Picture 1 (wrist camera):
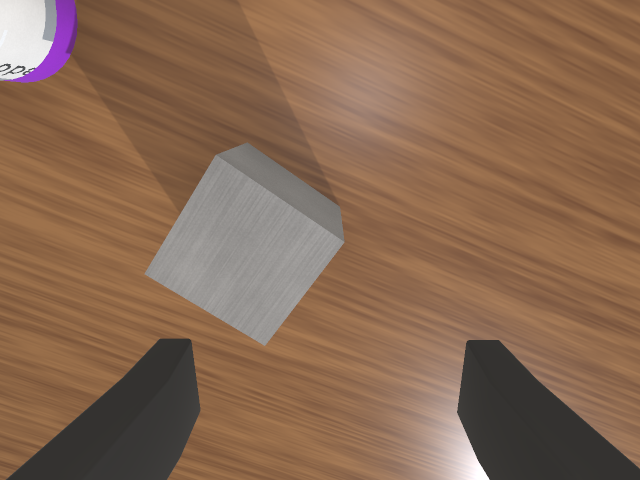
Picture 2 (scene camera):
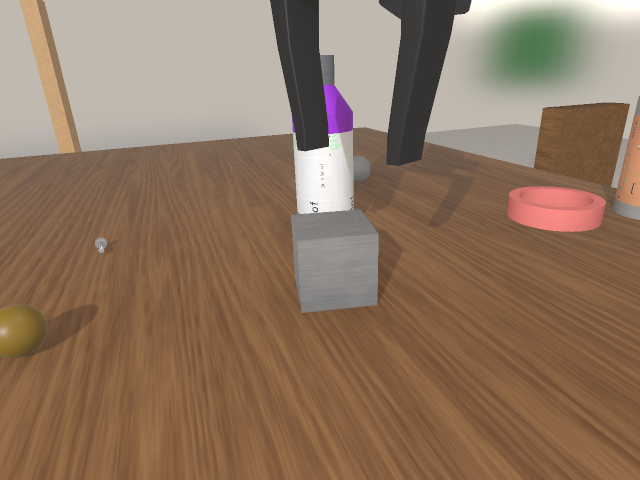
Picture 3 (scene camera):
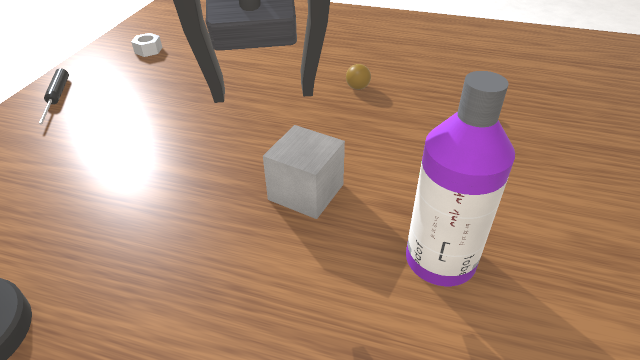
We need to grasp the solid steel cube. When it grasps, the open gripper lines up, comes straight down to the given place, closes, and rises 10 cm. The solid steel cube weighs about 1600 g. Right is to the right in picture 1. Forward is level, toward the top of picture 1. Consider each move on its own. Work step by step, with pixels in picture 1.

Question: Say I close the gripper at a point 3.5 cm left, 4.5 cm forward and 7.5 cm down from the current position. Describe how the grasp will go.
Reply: Open fingertips: [160, 168] and [329, 167]
Their height above the table: 4.4 cm
Way in: clear.
The fingers overlap it by 1.5 cm from their tips.
They meet a corner or a slope.
That's too steep for friction to hold.
Answer: It slips out as the fingers close.

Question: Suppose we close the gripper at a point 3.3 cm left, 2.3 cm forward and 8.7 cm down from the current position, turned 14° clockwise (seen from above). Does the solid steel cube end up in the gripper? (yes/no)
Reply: Open fingertips: [180, 193] and [330, 229]
Their height above the table: 3.2 cm
Way in: a finger hits the solid steel cube at [325, 266].
Answer: no

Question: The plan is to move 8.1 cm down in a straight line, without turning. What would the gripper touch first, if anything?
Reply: Path of the gripper's tip: [327, 377] to [327, 263]
Height above the table: 11.9 cm to 3.8 cm
After 6.1 cm, a finger hits the solid steel cube at [243, 307].
Answer: The solid steel cube
